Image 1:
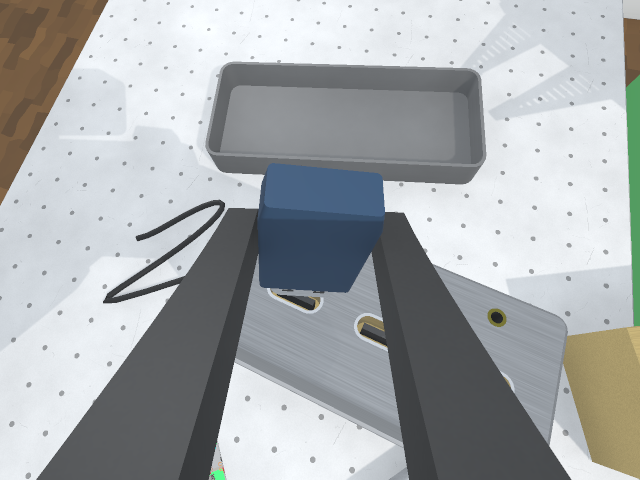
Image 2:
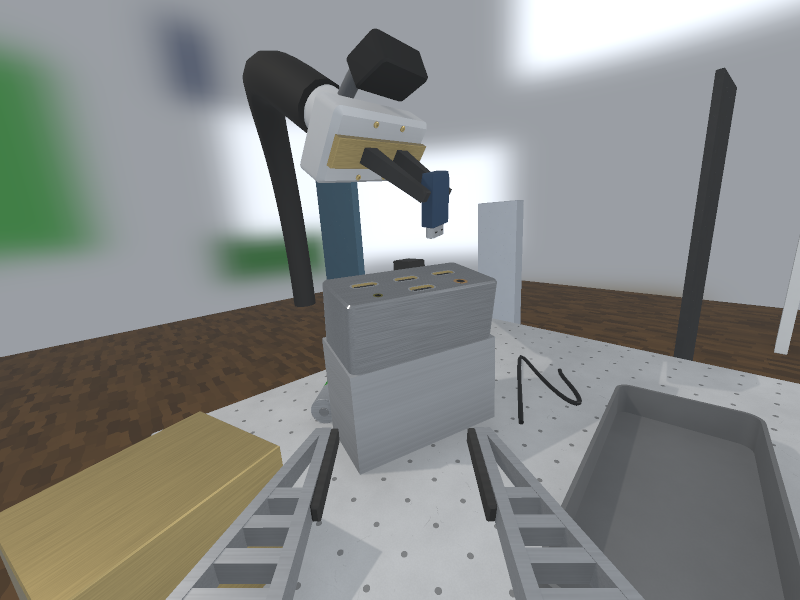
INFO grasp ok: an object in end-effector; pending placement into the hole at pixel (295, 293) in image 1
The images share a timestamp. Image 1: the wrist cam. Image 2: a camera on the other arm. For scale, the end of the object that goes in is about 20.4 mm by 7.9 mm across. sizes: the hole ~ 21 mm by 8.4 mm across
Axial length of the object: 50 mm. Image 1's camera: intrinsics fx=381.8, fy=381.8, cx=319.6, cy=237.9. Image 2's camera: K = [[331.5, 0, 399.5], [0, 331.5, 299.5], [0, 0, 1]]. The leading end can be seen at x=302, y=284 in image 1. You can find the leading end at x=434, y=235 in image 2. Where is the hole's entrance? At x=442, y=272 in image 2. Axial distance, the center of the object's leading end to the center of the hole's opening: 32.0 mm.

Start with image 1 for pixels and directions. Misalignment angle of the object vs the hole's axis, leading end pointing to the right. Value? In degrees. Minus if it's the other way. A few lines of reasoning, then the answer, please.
Leading end at x=302, y=284
30 mm back along its center line: x=313, y=238
If it were straight, that would be at x=300, y=239
The difference has a component of 13.8 px to the right
At about 4.24 px/mm, that's 13.8 / 4.24 = 3.3 mm
Its tail end leans asin(3.3 / 30) = 6° that way, so its leading end points to the left
=> -6

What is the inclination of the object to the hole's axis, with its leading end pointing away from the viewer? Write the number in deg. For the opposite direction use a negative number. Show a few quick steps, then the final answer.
Leading end at x=302, y=284
30 mm back along its center line: x=313, y=238
If it were straight, that would be at x=300, y=239
The difference has a component of 0.1 px away from the viewer
At about 3.78 px/mm, that's 0.1 / 3.78 = 0.0 mm
Its tail end leans asin(0.0 / 30) = 0° that way
=> 0

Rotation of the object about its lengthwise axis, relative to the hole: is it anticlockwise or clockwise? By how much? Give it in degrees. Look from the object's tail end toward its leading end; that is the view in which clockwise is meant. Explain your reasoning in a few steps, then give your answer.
Across its leading end, its midline runs from x=269, y=282 to x=335, y=286
Matched to the hole, that would run from x=273, y=269 to x=332, y=298
So it's rolled about 24° anticlockwise
=> anticlockwise, 24°

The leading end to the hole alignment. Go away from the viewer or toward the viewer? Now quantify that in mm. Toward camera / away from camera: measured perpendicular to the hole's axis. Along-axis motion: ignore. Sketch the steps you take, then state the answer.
Image 1: leading end at x=302, y=284, hole at x=295, y=293
Image 2: leading end at x=434, y=235, hole at x=442, y=272
Let g be the gap along the axis, d the offset away from image 1's camera, and s the offset to the right in image 1
s ≈ 2.8 mm
In image 1 it looks 2.5 mm out along the axis: 0.33 g + 0.94 d - 0.03 s = 2.5
In image 2 it looks 30.8 mm out along the axis: 0.96 g - 0.11 d - 0.27 s = 30.8
Solving: g = 31.9 mm, d = -8.5 mm
=> away, 8.5 mm
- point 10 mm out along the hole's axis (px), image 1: x=294, y=284
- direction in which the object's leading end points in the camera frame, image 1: [-0.13, 0.47, 0.88]
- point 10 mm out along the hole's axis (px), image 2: x=443, y=261
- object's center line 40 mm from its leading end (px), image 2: x=435, y=185
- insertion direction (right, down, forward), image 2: [-0.02, 0.93, 0.37]
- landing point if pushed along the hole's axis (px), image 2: x=432, y=272
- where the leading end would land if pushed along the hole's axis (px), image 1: x=304, y=313
